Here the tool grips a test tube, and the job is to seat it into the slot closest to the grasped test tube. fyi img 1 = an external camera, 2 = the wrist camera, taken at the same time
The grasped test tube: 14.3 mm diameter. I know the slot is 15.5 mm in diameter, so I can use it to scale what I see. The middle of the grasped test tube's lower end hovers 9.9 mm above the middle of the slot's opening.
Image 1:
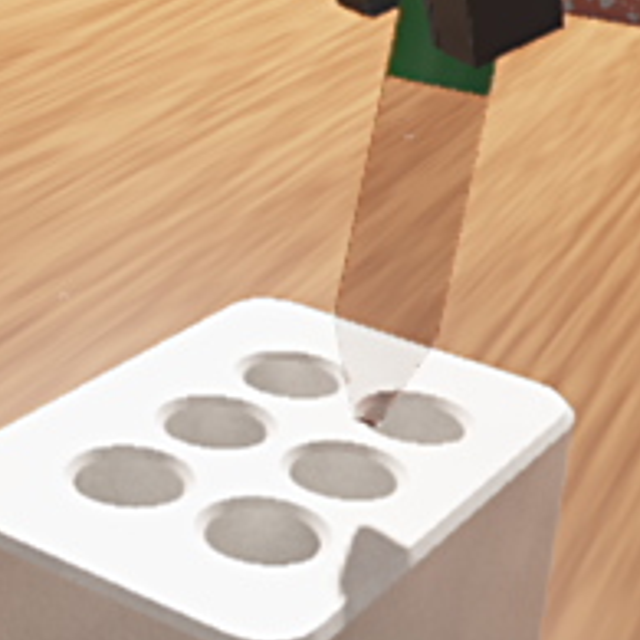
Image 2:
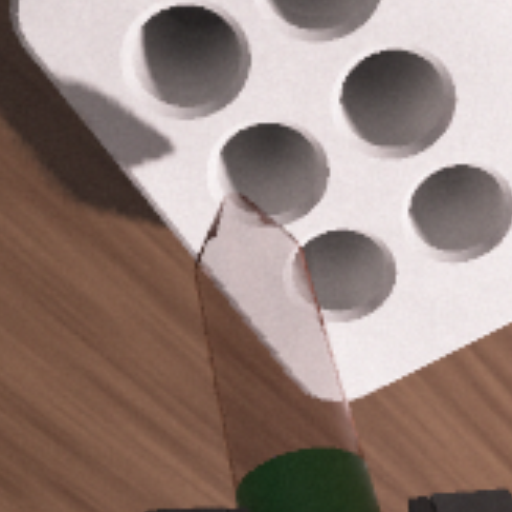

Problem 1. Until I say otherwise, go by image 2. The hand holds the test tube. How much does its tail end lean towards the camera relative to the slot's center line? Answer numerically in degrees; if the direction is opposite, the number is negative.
-12

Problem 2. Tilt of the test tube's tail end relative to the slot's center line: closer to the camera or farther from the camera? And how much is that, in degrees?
12° farther
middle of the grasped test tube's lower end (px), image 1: [364, 422]
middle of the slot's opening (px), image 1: [344, 469]
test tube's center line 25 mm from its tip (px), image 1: [403, 242]
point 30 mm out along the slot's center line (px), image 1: [366, 270]
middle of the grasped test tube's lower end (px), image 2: [233, 202]
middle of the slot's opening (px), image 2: [267, 174]
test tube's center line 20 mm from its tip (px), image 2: [258, 305]
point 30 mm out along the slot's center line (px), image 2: [272, 284]
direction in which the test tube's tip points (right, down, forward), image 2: [-0.21, -0.77, 0.61]
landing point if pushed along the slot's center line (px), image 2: [234, 171]
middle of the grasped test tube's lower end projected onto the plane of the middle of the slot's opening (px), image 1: [357, 486]
